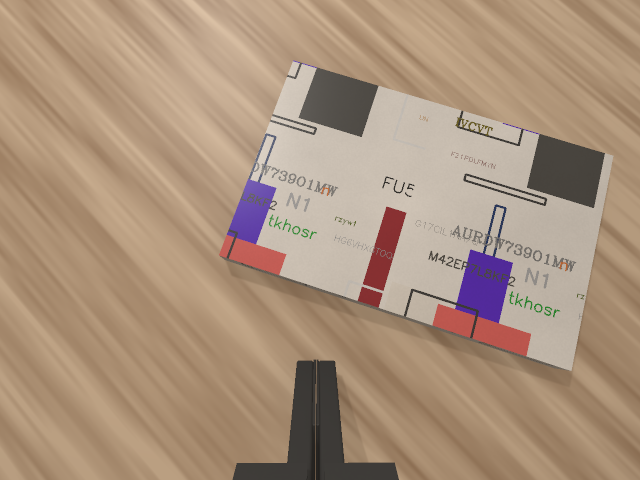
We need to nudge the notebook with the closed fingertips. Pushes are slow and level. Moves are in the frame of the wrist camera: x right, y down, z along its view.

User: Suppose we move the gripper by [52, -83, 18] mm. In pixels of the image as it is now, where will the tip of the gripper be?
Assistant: [443, 170]

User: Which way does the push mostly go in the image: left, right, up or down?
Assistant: up

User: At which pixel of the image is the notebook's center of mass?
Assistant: [418, 208]

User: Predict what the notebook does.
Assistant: It slides along with almost no turn.
